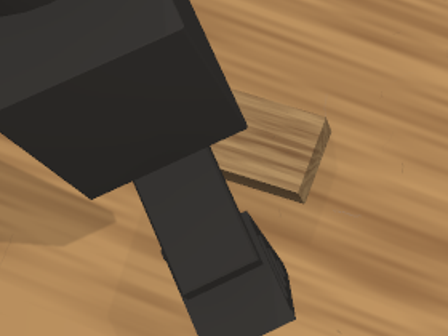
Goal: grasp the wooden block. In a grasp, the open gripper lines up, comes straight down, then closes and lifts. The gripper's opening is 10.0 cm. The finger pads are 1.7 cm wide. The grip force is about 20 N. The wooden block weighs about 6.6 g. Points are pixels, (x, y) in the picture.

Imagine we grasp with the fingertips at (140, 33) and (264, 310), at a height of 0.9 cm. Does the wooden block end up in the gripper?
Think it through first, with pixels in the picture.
Way in: clear.
The fingers overlap it by 0.4 cm from their tips.
They meet a corner or a slope.
That's too steep for friction to hold.
Answer: No.
